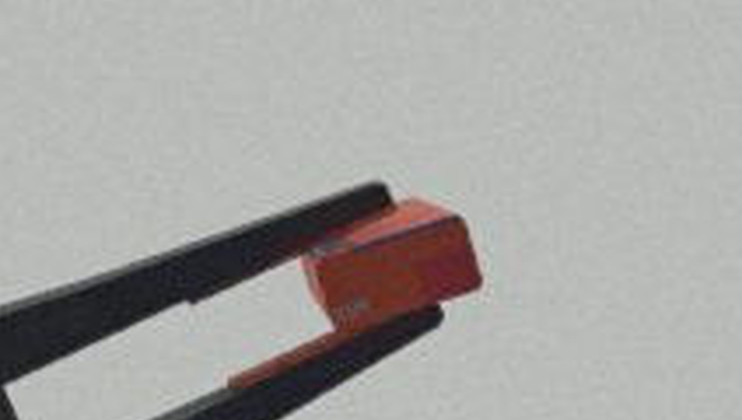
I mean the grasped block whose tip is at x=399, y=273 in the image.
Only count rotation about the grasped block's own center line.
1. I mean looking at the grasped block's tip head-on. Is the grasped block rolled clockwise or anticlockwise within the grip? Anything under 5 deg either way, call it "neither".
clockwise

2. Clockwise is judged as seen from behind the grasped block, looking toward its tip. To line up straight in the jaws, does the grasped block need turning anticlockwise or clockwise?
clockwise

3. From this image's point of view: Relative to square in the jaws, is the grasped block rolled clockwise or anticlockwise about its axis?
clockwise
